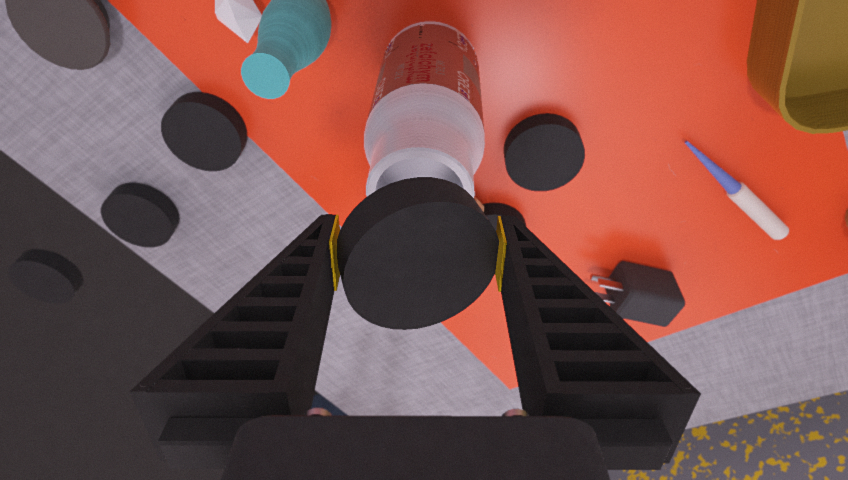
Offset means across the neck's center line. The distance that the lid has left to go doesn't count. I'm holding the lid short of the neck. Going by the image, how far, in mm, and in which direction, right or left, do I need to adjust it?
1 mm, right

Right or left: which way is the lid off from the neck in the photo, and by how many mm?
Left, 1 mm

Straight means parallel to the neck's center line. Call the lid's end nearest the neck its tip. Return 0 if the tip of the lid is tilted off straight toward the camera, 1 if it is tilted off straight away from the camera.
1

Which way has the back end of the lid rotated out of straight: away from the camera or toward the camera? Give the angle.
Toward the camera, 5.1°

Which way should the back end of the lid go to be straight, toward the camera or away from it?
Away from the camera, by 5.1°.

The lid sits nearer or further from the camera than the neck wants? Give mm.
Nearer, 14 mm.

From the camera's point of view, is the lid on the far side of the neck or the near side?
The near side

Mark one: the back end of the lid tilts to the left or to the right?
right
